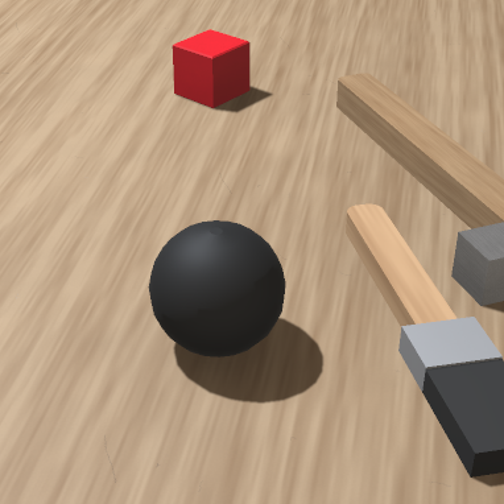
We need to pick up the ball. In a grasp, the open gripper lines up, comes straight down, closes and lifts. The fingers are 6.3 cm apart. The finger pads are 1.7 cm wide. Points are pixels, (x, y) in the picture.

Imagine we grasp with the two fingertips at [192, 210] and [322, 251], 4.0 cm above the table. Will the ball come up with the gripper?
No.
